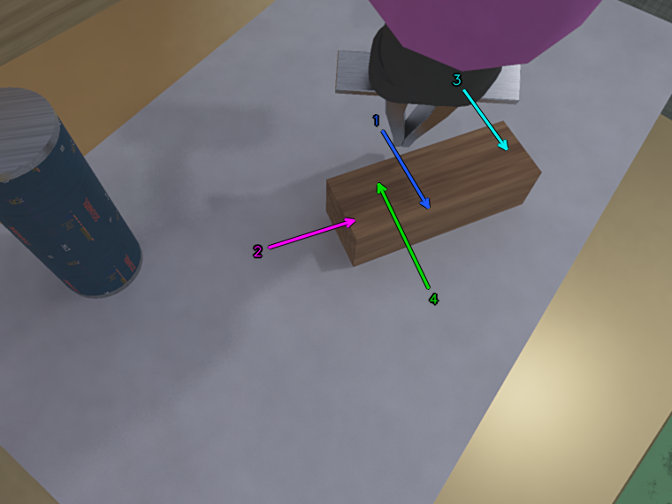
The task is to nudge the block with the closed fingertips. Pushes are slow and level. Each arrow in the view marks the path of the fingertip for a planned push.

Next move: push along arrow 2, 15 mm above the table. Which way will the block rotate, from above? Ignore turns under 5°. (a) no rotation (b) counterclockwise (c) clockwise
a
